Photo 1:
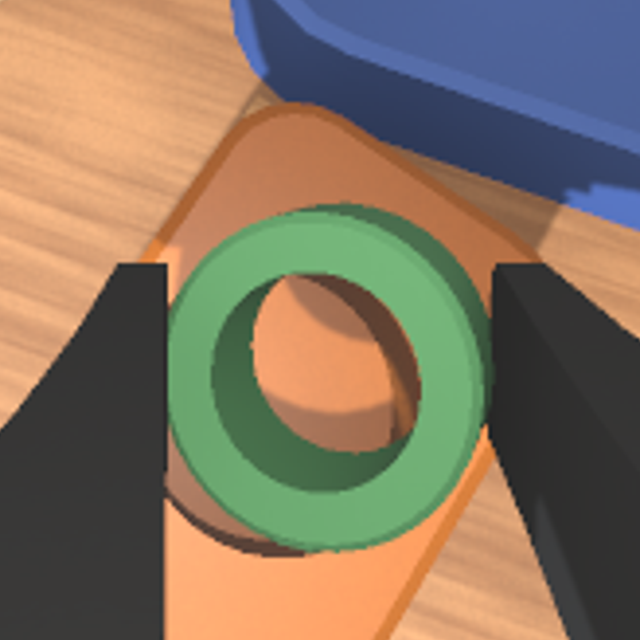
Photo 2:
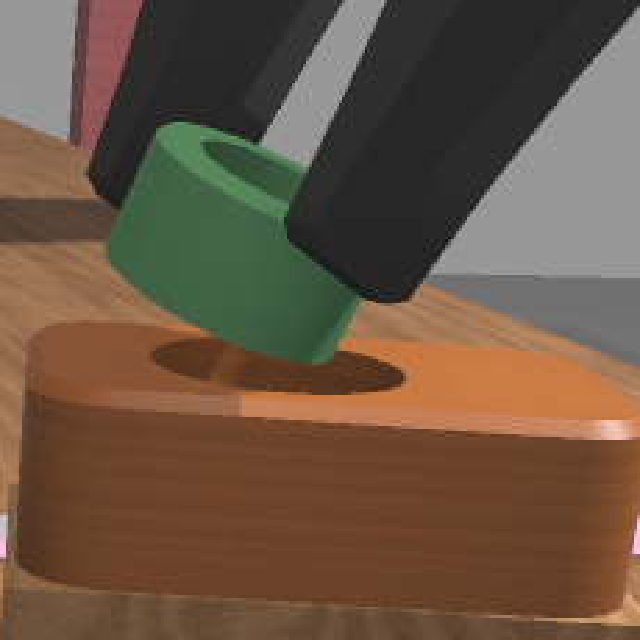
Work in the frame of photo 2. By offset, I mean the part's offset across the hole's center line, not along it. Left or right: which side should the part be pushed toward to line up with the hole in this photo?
right
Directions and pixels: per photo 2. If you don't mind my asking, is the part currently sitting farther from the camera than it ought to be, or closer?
farther
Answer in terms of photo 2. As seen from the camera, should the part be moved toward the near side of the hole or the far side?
near
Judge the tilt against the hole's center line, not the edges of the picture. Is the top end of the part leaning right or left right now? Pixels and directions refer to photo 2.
Right
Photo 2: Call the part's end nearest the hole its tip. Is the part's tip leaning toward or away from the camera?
It's leaning away from the camera.
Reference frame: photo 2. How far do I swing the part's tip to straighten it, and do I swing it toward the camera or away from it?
6°, toward the camera
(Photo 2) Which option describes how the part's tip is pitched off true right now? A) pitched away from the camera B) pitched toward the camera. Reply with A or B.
A
